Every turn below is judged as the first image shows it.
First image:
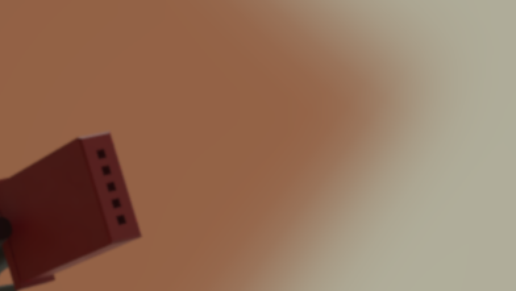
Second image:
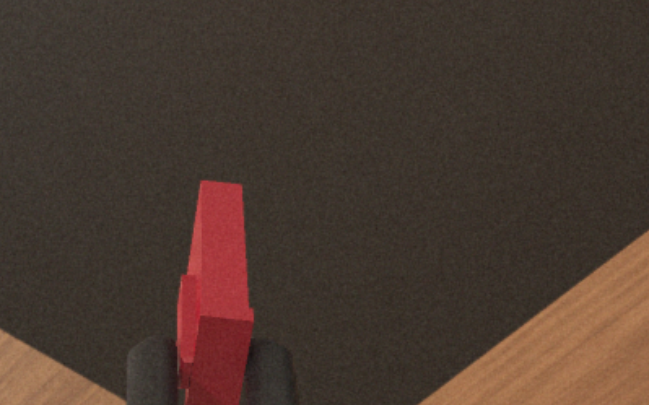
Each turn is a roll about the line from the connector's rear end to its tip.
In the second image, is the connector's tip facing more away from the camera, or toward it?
Away

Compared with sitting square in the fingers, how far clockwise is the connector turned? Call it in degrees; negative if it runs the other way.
-5
